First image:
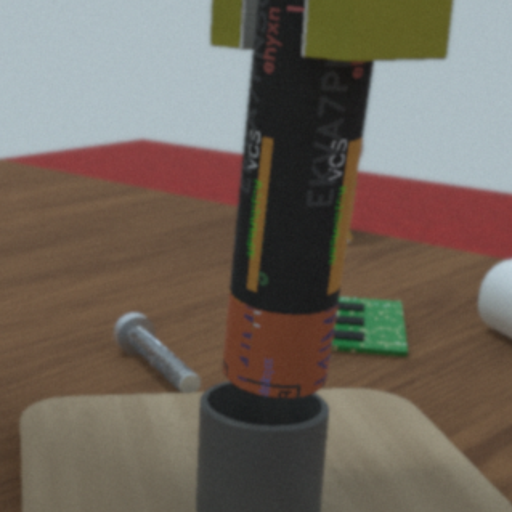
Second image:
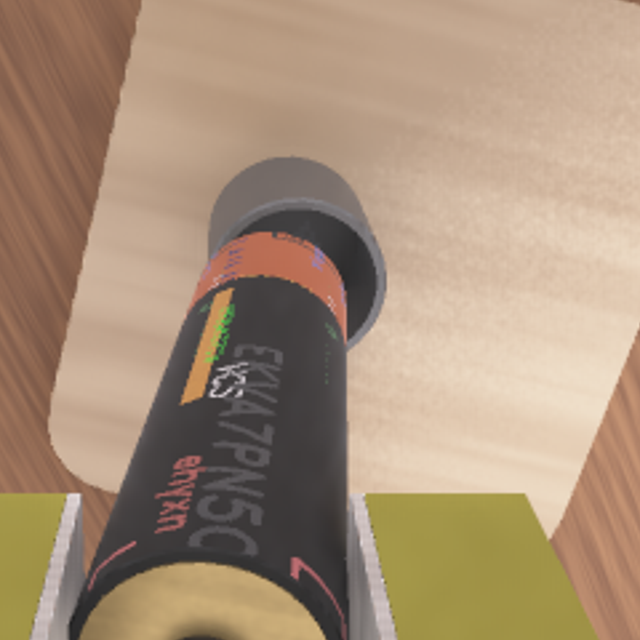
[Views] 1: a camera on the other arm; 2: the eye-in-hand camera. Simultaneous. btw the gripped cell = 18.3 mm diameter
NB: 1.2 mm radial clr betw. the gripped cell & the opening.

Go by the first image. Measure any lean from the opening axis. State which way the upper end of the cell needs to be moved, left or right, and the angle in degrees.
Left, 3 degrees

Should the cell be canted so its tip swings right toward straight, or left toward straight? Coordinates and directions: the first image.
Right

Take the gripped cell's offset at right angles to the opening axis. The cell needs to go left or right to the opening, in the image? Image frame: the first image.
Left

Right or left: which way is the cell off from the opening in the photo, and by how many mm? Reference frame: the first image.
Right, 1 mm

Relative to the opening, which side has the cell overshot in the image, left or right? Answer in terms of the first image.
Right

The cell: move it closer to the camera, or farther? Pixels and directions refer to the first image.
Farther

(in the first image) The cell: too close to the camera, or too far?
Too close

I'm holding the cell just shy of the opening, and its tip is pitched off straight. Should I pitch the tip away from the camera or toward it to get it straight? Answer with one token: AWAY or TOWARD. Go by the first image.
TOWARD

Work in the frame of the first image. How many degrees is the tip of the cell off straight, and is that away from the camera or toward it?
6°, away from the camera
